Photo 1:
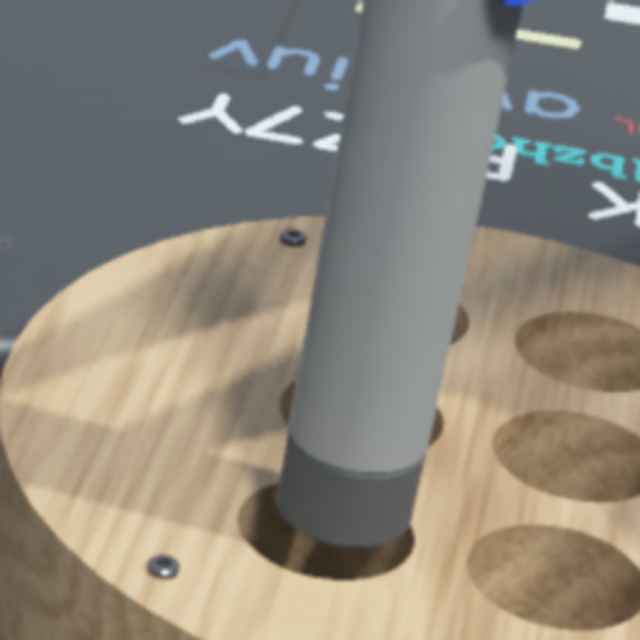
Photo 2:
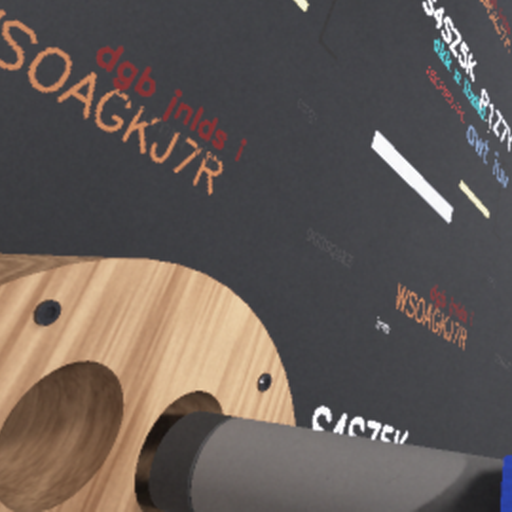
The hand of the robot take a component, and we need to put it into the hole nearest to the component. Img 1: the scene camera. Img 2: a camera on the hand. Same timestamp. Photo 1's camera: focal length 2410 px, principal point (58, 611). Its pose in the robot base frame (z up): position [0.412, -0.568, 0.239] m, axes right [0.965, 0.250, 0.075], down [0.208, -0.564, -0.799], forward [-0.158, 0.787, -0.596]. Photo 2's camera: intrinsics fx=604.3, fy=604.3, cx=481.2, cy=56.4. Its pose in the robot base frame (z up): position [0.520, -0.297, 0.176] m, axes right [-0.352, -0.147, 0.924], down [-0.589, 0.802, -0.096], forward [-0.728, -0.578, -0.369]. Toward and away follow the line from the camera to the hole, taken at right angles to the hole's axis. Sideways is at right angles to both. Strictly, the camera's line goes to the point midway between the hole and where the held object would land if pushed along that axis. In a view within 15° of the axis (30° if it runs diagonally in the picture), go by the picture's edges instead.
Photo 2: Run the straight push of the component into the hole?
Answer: Yes. It's lined up and straight, so slide it straight in.
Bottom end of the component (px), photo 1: (342, 512)
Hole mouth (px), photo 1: (326, 528)
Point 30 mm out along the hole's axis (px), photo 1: (359, 337)
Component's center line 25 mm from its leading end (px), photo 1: (373, 353)
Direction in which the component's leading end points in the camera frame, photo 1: [-0.09, 0.80, 0.60]
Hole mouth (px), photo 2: (183, 452)
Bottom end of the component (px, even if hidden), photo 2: (183, 458)
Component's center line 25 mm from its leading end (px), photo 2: (272, 477)
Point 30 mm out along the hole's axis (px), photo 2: (290, 473)
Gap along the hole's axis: 2 mm
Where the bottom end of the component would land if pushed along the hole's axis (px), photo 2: (175, 457)
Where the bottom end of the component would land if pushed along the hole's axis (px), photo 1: (340, 526)
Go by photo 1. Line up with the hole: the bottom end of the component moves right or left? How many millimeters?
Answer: 2 mm left
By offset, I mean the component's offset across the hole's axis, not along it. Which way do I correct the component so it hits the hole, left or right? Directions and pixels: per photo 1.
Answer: left
